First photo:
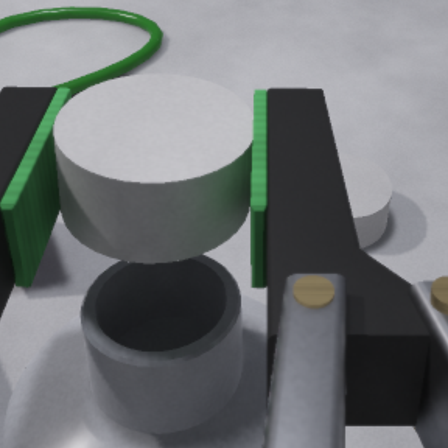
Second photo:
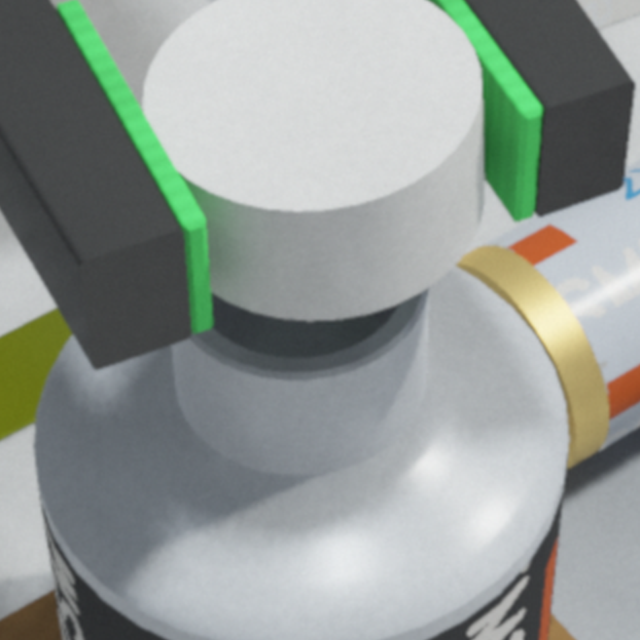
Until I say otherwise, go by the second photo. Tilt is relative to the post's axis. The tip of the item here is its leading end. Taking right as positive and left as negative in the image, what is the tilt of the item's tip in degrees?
3°
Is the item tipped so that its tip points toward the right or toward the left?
Its tip points toward the right.
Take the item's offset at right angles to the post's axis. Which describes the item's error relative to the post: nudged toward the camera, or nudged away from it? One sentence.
It's nudged toward the camera.
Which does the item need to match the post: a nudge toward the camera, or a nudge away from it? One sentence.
It needs a nudge away from the camera.
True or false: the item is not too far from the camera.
True
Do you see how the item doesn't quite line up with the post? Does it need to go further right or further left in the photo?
It needs to go further left.
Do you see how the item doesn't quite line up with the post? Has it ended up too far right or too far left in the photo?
It's ended up too far right.
